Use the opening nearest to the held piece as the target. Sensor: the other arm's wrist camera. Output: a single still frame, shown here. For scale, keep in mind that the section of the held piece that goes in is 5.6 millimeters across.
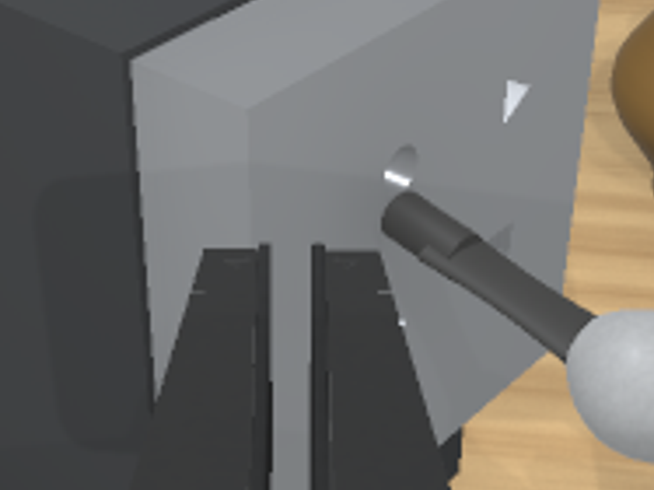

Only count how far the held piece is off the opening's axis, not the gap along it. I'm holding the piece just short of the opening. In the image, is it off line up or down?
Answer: down
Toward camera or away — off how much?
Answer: 2 mm toward the camera.
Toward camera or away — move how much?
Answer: 2 mm away from the camera.
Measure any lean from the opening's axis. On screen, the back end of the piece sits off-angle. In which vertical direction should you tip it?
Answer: Up
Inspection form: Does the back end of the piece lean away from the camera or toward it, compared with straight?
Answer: The back end leans 3° toward the camera.
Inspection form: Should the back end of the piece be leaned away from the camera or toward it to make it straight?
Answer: The back end should be leaned 3° away from the camera.
